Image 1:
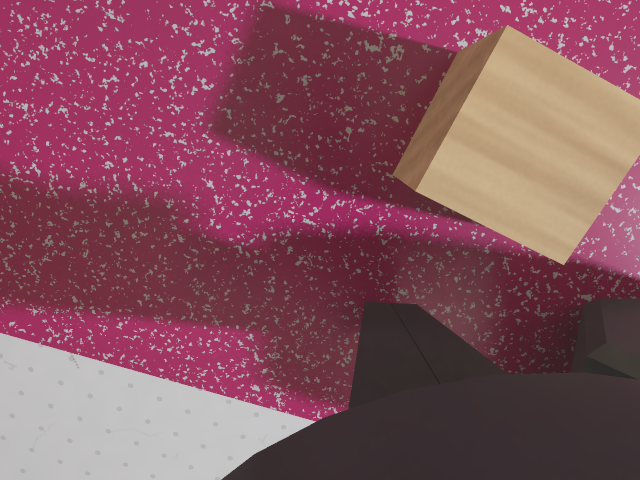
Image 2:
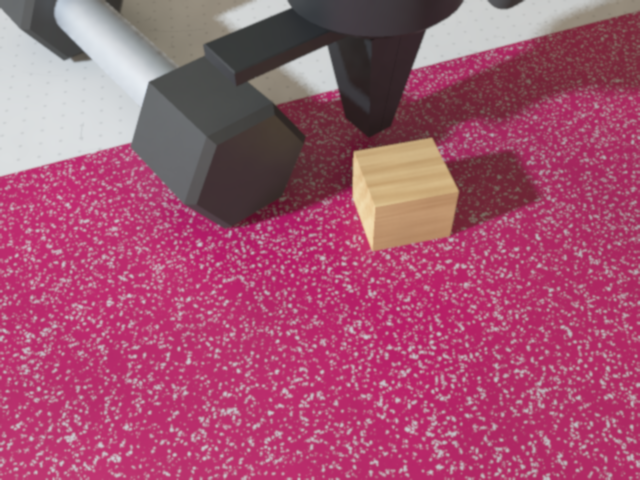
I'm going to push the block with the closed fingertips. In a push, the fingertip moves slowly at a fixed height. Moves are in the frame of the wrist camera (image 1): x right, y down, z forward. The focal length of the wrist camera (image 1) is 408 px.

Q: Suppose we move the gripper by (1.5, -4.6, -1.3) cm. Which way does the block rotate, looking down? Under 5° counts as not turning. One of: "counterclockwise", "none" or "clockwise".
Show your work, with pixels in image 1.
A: The push goes from (387, 332) to (467, 131).
In image 1, it goes mostly up.
The center of mass is at (506, 149). Projected to the push's height, it's at (495, 148).
The push's line passes left of the center of mass.
Pushing up, left of the center of mass, turns it clockwise.
Answer: clockwise

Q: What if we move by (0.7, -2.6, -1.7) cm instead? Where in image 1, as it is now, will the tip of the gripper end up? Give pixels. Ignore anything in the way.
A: (432, 224)
